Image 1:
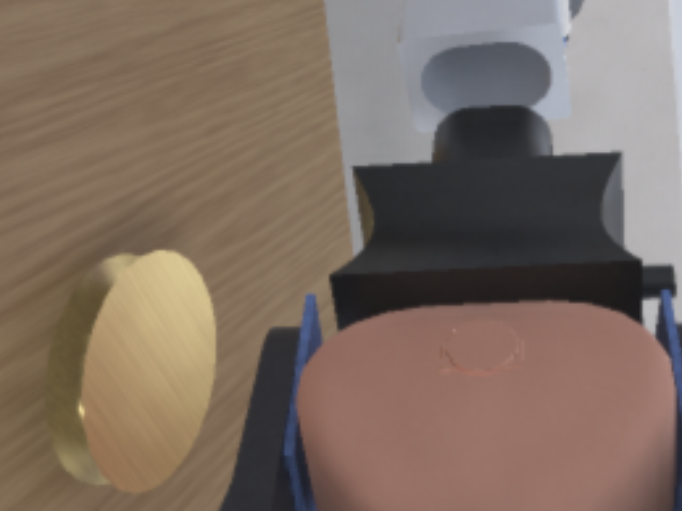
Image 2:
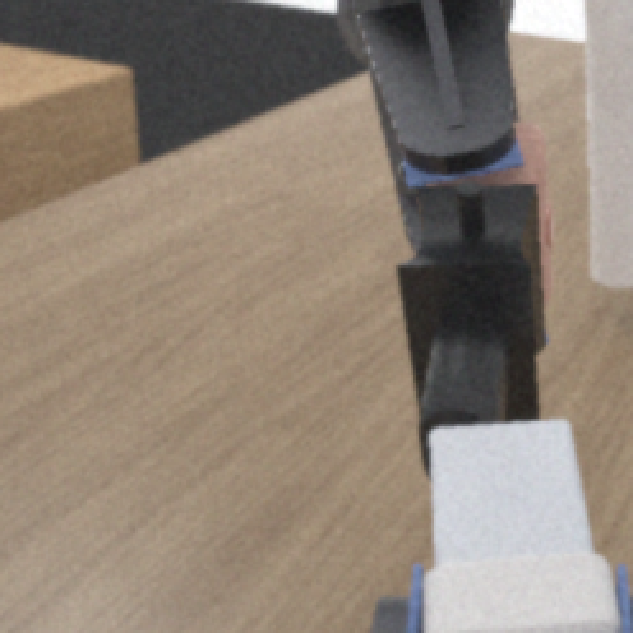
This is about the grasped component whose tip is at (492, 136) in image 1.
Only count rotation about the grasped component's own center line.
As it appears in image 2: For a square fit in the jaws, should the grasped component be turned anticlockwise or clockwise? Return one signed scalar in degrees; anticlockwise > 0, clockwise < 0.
4
